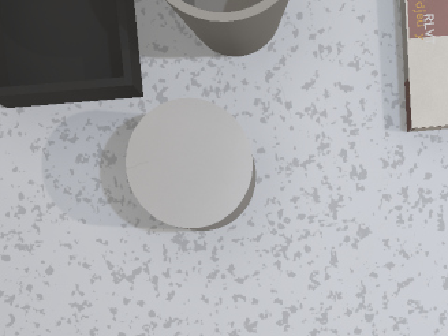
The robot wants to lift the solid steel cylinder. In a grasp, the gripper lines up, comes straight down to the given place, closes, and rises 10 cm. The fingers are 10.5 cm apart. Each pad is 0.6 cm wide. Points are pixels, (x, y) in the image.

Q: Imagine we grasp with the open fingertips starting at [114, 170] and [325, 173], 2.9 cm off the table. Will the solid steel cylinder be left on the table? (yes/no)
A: no
